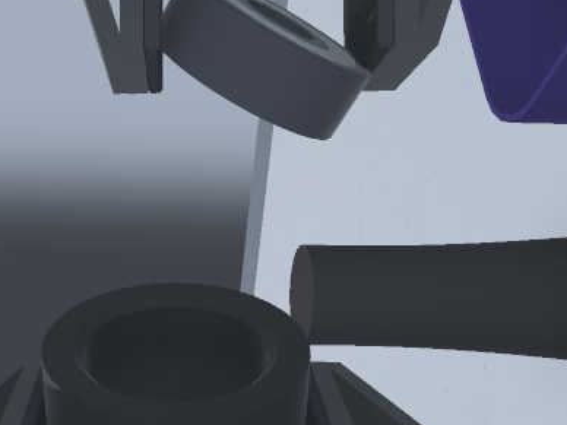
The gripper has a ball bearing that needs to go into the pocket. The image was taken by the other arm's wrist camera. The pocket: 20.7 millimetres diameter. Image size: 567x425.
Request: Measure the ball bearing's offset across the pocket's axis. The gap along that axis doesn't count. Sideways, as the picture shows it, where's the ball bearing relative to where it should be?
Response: Too far right

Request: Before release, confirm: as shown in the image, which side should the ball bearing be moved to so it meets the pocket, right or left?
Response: Left

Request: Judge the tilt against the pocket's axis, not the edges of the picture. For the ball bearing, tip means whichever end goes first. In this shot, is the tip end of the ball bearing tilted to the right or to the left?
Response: It's tilted to the left.

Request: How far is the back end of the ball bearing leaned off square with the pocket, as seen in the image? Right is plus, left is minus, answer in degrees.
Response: 29°

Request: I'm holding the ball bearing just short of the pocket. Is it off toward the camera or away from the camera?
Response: It's off away from the camera.

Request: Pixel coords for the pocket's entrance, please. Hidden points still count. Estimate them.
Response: [174, 343]

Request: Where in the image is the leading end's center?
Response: [243, 82]

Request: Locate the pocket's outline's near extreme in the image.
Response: [170, 396]

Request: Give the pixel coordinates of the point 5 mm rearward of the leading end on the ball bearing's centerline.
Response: [270, 36]

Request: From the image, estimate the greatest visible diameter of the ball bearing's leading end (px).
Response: 206 px

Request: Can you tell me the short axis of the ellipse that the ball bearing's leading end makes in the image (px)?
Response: 41 px

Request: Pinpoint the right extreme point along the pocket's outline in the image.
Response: [268, 345]

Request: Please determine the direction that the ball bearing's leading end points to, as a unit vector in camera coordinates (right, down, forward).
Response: [-0.46, 0.77, 0.44]

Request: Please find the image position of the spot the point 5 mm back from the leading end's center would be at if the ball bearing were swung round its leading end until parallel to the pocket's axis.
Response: [245, 30]

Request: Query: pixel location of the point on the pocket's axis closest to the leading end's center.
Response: [174, 87]

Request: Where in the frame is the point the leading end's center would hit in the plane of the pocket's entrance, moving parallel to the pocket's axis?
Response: [234, 336]
